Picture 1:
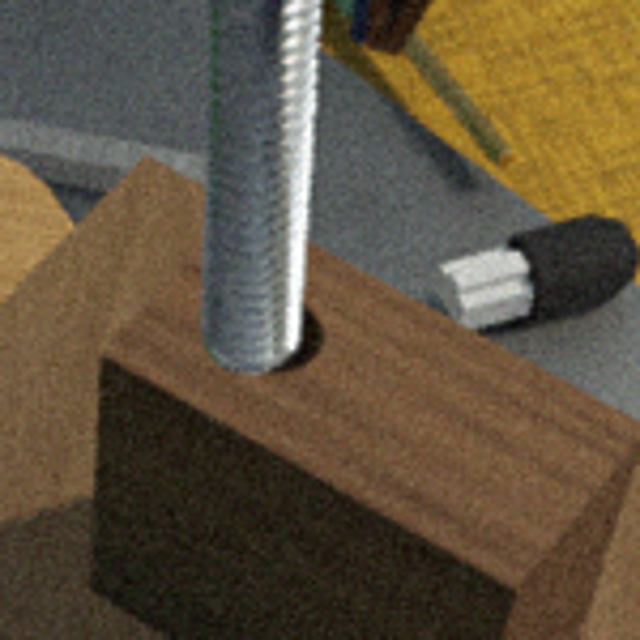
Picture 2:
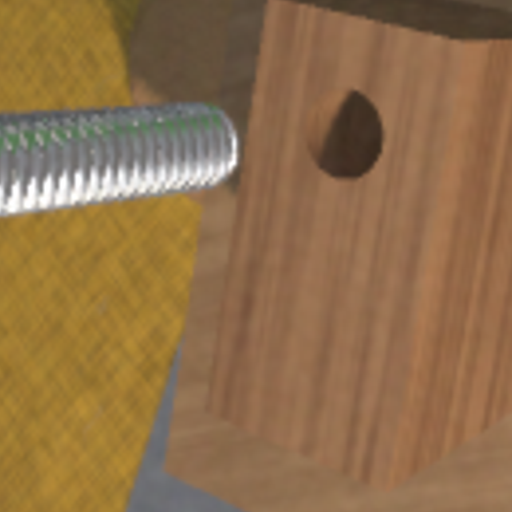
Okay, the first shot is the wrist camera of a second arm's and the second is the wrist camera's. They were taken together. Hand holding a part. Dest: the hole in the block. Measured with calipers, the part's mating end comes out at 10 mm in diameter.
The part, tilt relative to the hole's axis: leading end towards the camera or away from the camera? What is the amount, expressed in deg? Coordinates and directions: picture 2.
towards, 1°
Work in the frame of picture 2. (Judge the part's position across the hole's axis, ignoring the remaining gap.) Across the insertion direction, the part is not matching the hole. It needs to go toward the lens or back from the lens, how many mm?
Toward the lens, 11.4 mm.
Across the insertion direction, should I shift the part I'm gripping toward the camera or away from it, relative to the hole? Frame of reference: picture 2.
I should shift it toward the camera.
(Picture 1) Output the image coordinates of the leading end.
(248, 340)
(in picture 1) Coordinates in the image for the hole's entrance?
(274, 334)
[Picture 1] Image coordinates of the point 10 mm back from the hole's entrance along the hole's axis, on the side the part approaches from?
(282, 268)
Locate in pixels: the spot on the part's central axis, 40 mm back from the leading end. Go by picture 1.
(263, 36)
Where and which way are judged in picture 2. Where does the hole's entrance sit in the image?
(343, 133)
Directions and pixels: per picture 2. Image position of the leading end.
(206, 145)
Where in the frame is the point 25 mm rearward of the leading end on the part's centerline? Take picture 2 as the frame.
(40, 160)
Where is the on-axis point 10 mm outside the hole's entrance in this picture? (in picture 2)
(294, 142)
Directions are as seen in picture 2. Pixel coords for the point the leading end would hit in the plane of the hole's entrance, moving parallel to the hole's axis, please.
(263, 136)
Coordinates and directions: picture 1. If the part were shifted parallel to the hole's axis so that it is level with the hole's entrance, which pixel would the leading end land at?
(240, 410)
